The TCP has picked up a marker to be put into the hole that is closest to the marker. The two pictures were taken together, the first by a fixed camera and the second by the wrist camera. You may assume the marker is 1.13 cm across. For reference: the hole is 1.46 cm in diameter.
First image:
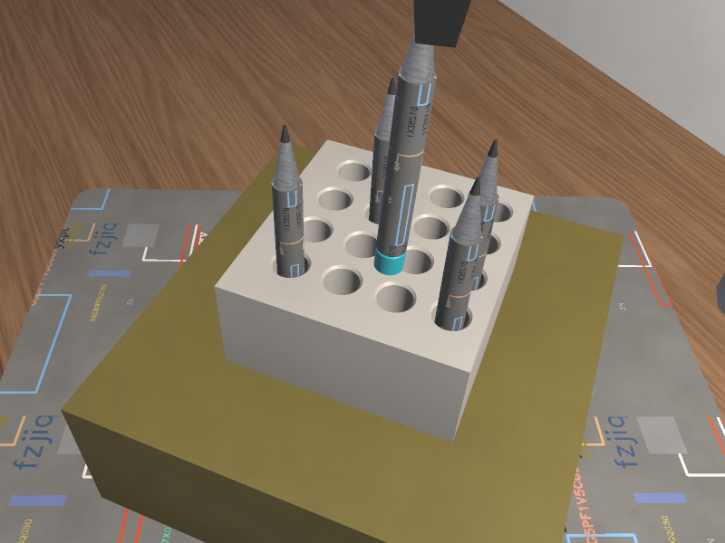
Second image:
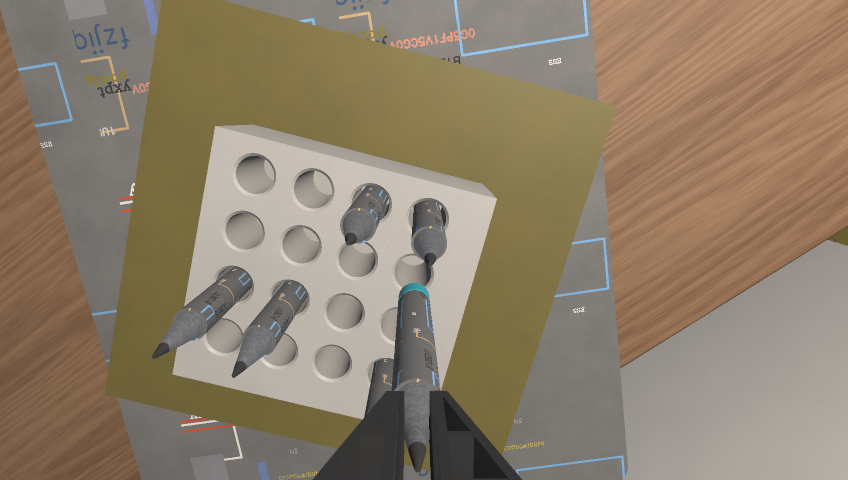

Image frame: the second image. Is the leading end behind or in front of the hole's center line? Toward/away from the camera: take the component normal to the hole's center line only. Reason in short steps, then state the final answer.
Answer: The second image: leading end at (413, 297), hole at (412, 274)
The first image: leading end at (388, 266), hole at (395, 296)
Let g be the gap along the axis, d the offset away from the second image's camera, and s the offset to the right in the second image
s ≈ 0.8 mm
In the second image it looks 8.3 mm out along the axis: 0.28 g + 0.96 d - 0.01 s = 8.3
In the first image it looks 11.1 mm out along the axis: 0.68 g + 0.04 d - 0.73 s = 11.1
Solving: g = 17.0 mm, d = 3.7 mm
=> behind
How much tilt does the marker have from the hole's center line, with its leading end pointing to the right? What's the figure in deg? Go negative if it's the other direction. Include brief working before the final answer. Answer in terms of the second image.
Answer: Leading end at (413, 297)
50 mm back along its center line: (415, 348)
If it were straight, that would be at (411, 355)
The difference has a component of 2.8 px to the right
At about 3.62 px/mm, that's 2.8 / 3.62 = 0.8 mm
Its back end leans asin(0.8 / 50) = 1° that way, so its leading end points to the left
=> -1
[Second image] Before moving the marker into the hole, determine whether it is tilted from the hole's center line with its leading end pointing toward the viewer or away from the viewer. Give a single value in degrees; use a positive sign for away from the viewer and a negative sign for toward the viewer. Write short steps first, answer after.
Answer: If it were straight, the marker would be seen about 19° from end-on
It's seen about 17° from end-on
Its back end leans 19 - 17 = 2° toward the viewer, so its leading end points away from the viewer
=> 2
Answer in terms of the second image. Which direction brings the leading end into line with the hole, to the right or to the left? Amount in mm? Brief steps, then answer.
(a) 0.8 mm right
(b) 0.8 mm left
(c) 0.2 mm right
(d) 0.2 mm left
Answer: Leading end at (413, 297), hole at (412, 274)
Gap along the axis ≈ 16.9 mm
Pushed straight in, it lands at (414, 283)
Its miss has a component of 1.9 px to the right
Scale that way ≈ 2.53 px/mm
Offset = 1.9 / 2.53 = 0.8 mm
=> b
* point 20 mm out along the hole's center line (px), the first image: (399, 260)
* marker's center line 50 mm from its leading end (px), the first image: (404, 159)
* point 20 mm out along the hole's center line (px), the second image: (412, 289)
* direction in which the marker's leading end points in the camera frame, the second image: [-0.01, -0.18, 0.98]
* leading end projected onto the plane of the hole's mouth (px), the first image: (385, 296)
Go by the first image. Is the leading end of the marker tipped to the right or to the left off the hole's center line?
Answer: left
